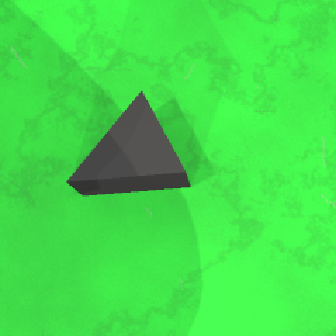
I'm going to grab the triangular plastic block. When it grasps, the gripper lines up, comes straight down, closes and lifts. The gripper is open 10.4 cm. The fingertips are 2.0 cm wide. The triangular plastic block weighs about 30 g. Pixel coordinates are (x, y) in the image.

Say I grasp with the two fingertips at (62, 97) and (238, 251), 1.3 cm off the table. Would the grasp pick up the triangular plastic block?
Yes.
